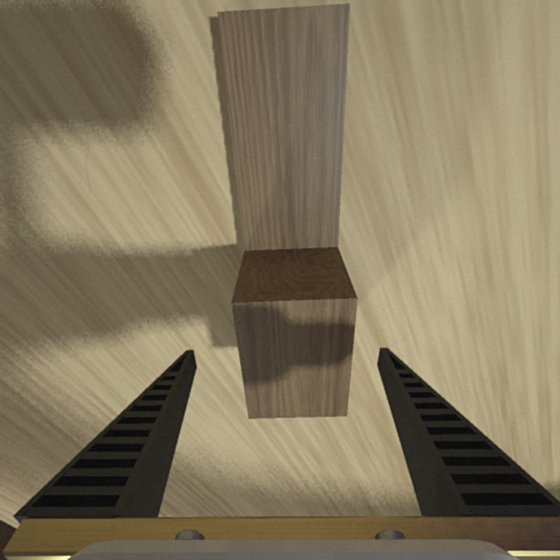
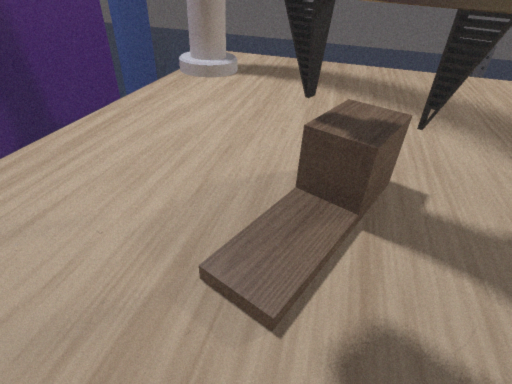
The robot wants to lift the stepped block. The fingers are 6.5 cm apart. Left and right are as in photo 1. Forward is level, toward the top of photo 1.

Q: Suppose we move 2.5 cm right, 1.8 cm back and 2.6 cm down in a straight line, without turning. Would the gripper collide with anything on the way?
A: Yes.
